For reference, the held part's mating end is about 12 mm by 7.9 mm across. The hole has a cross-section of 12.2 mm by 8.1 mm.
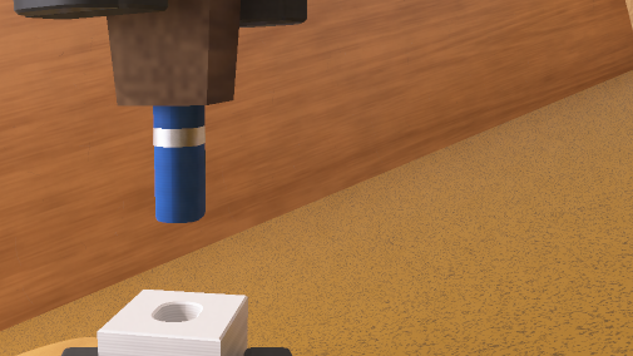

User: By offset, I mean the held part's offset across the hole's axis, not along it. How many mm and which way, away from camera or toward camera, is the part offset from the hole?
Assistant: 4.5 mm toward the camera.
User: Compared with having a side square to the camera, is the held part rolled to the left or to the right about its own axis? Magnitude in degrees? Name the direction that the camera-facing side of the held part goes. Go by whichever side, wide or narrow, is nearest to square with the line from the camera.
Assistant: Left, 14.7 degrees
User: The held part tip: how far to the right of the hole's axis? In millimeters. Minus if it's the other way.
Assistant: 1.0
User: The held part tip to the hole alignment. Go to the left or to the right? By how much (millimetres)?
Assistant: Left, 1.0 mm
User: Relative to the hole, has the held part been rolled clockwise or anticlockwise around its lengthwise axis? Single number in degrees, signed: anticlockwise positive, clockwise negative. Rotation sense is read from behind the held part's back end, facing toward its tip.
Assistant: 0.4
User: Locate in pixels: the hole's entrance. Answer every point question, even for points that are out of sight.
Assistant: (177, 311)
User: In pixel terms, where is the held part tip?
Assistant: (181, 217)
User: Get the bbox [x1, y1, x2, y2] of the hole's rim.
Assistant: [153, 301, 201, 321]
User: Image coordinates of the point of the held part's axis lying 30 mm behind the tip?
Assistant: (178, 43)
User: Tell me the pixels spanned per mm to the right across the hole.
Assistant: 5.2
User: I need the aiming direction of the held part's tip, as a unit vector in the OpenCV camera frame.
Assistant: [0.02, 0.97, 0.23]
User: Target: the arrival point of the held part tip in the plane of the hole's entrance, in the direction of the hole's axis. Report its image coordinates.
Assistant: (182, 318)
